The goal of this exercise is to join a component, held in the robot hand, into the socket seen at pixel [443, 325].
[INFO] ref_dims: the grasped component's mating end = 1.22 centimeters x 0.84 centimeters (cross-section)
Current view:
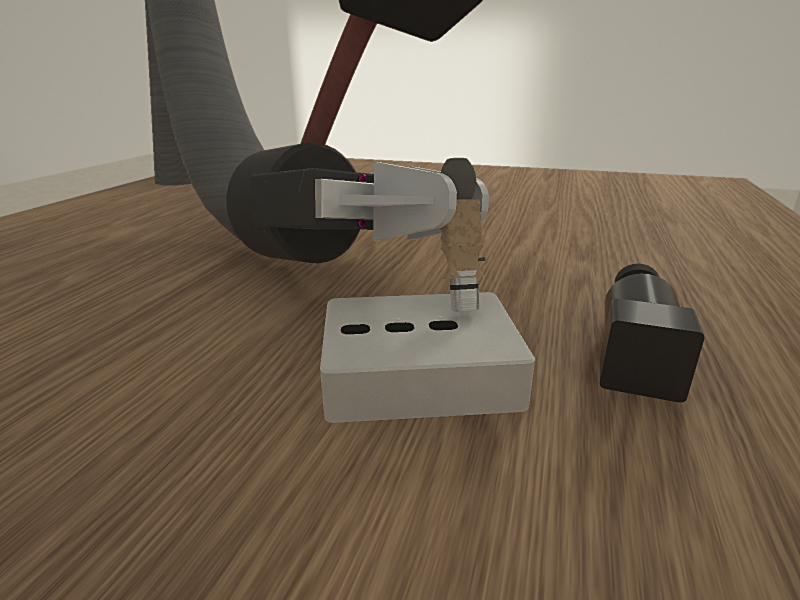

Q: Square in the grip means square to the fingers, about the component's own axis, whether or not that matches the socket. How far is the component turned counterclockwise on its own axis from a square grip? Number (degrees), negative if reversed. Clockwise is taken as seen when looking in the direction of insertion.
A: -26
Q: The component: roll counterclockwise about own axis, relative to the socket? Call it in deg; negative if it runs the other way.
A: 13
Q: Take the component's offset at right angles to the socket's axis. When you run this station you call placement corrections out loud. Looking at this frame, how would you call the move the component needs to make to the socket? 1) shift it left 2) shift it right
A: 1
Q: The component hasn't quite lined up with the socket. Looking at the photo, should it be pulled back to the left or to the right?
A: It should be pulled back to the left.
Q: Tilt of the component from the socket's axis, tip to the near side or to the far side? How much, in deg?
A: Near side, 23°
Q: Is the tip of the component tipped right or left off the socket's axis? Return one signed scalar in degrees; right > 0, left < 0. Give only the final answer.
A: 6
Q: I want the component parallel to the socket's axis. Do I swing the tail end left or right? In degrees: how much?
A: Right, 6°
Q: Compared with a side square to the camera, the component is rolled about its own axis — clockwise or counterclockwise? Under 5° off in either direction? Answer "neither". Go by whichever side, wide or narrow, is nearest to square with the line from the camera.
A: Counterclockwise
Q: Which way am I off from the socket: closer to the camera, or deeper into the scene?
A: Deeper into the scene.
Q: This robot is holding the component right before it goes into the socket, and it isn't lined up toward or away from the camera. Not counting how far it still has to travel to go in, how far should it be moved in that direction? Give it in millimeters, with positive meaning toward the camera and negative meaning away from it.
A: +9.0 mm
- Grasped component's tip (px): (465,310)
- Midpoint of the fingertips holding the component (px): (469,201)
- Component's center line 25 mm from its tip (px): (462,253)
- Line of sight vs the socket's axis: 62°
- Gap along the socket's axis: 3.3 mm
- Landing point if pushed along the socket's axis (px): (465,316)
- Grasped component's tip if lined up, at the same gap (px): (443,318)
